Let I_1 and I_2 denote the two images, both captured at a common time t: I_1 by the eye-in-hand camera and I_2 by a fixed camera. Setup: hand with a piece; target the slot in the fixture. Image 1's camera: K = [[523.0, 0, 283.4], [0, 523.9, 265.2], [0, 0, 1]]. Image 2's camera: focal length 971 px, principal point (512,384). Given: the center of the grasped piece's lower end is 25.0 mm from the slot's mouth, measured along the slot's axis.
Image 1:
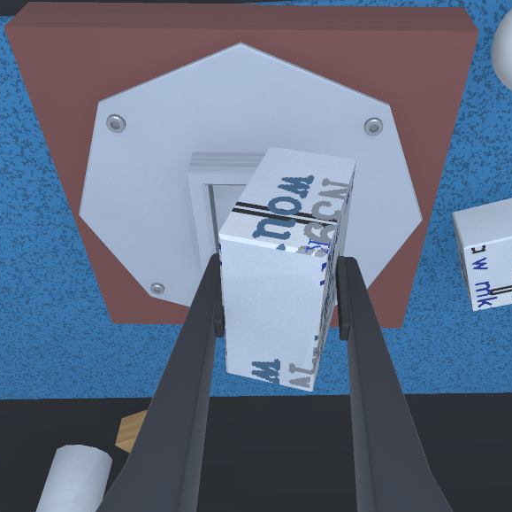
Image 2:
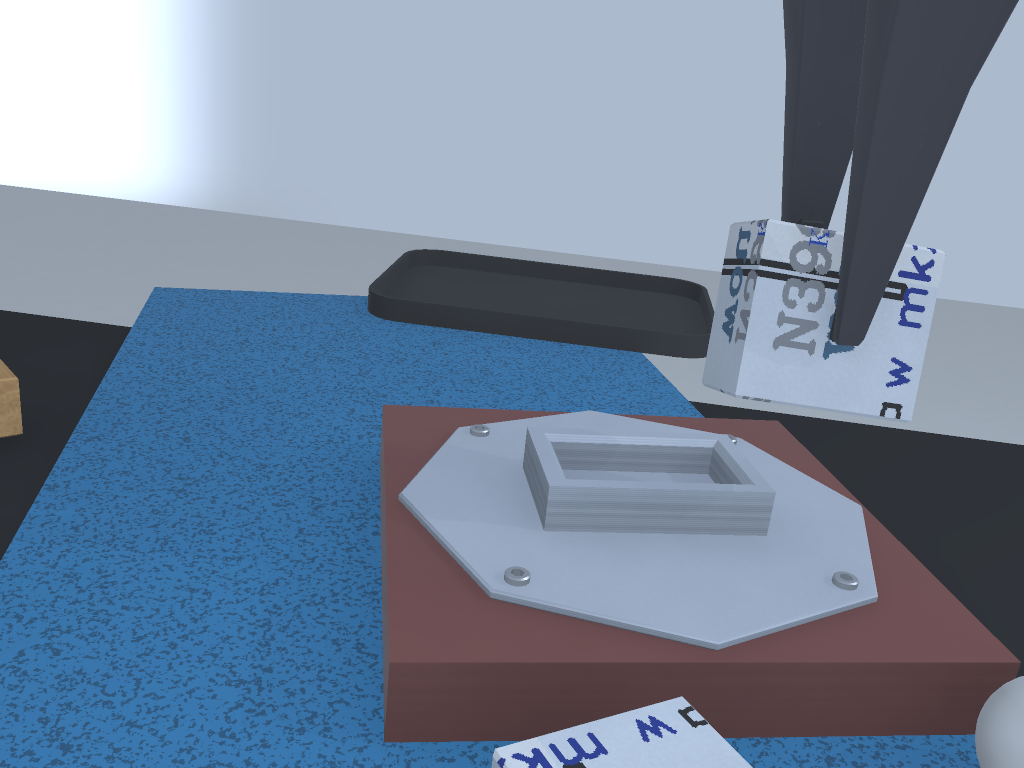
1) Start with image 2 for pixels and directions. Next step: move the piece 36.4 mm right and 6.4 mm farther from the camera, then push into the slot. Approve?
Not yet. That move goes the wrong way. Tilt the piece's rear end 14.5 degrees closer to the camera, pivoting on its leading end. Move the piece 36.4 mm left and 6.4 mm farther from the camera. Then push it straight in.

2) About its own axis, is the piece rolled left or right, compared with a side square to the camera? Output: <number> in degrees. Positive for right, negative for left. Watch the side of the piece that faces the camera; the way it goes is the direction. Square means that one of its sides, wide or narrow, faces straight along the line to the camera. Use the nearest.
+26.1
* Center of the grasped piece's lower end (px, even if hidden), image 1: (307,222)
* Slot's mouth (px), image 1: (248,241)
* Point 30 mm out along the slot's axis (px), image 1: (242,304)
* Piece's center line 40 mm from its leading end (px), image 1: (271,317)
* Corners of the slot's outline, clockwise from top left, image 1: (207,188), (284,189), (283,286), (219,285)
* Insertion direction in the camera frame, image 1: [0.02, -0.71, 0.70]
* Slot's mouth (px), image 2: (645,458)
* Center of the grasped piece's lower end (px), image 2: (802,404)
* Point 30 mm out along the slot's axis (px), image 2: (662,352)
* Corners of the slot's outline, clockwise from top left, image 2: (551,435), (714,441), (745,481), (568,476)
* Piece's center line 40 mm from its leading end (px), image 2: (833,242)
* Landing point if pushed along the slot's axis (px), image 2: (783,495)
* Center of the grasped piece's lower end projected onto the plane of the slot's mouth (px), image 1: (306,171)
